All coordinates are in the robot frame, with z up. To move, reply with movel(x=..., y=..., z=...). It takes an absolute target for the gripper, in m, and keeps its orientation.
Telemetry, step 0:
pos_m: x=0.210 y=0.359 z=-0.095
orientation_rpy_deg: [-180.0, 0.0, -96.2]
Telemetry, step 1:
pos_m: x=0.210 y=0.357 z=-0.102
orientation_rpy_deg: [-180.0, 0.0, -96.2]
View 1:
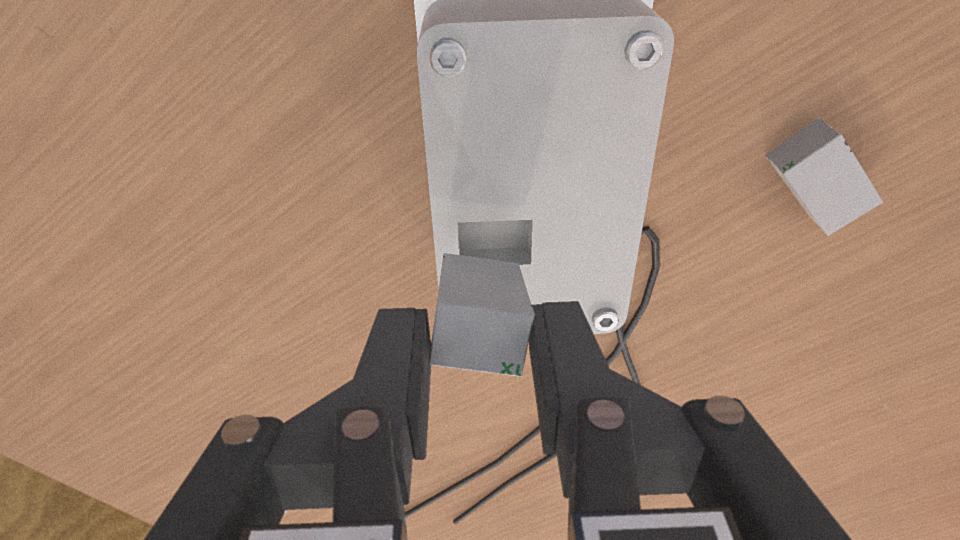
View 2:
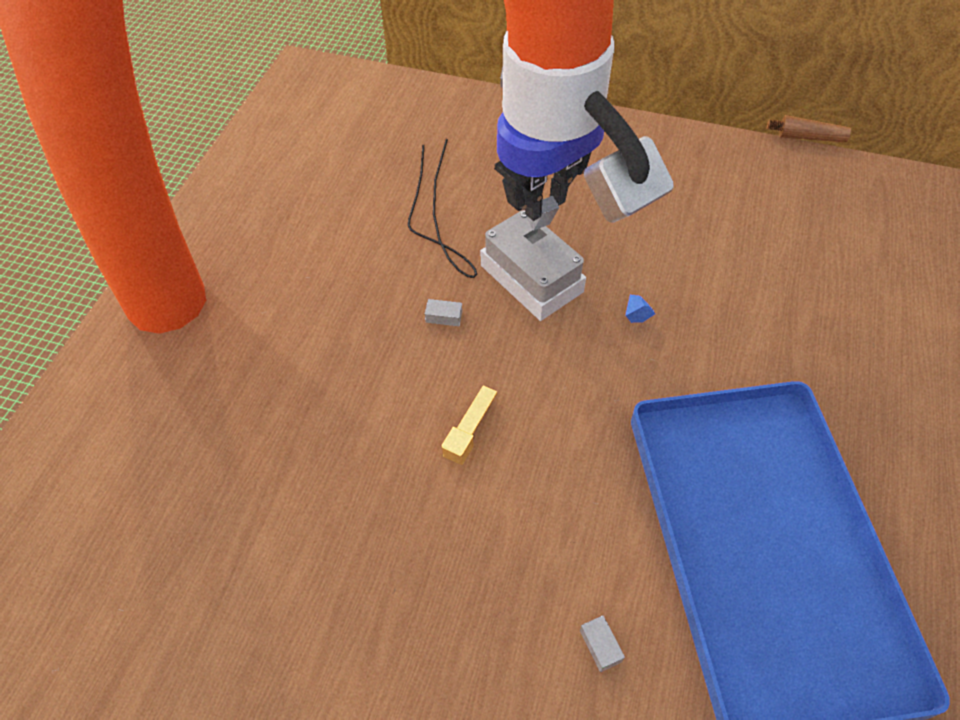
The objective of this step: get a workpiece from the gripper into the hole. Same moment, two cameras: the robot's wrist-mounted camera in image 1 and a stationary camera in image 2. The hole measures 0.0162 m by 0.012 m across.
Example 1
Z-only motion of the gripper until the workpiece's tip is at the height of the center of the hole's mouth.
movel(x=0.210, y=0.357, z=-0.113)
